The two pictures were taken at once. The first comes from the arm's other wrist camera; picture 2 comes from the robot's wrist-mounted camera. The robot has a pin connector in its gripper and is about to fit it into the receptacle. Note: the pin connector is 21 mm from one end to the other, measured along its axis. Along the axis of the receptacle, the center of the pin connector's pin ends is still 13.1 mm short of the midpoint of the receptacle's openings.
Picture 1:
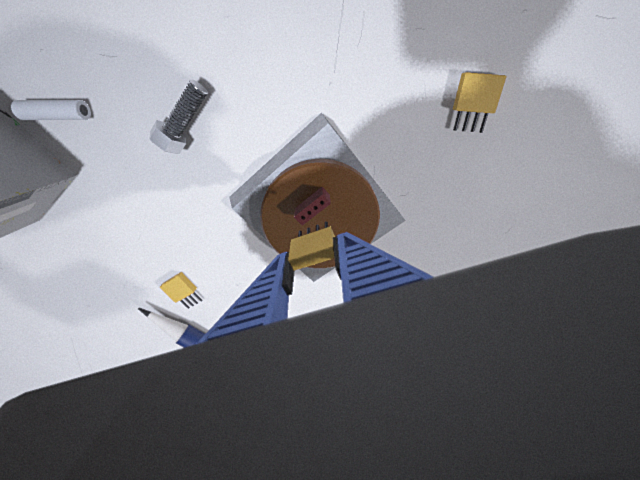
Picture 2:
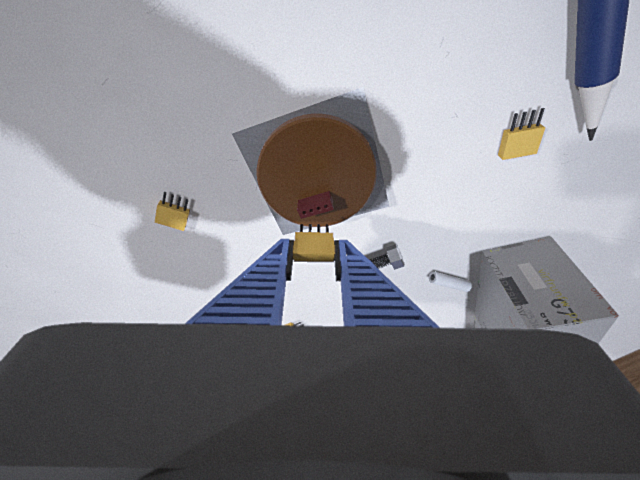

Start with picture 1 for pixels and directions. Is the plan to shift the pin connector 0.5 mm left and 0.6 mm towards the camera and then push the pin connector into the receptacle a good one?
Not yet. Turn the pin connector 19.5° counterclockwise, as seen from its back end. Then make that move, and push it straight in.
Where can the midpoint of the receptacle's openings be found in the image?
(312, 210)
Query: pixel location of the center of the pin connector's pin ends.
(313, 227)
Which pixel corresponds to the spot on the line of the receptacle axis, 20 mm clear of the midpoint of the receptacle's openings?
(311, 235)
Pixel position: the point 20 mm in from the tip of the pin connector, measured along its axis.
(312, 258)
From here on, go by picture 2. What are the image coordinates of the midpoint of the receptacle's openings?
(315, 209)
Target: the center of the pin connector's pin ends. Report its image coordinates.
(314, 225)
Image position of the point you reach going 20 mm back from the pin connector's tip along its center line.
(313, 257)
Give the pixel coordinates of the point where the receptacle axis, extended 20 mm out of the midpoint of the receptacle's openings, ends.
(314, 236)
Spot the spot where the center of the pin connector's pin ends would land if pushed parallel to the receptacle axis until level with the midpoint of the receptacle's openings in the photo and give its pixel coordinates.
(314, 208)
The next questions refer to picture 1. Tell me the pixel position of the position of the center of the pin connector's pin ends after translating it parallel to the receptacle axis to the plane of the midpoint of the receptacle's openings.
(313, 211)
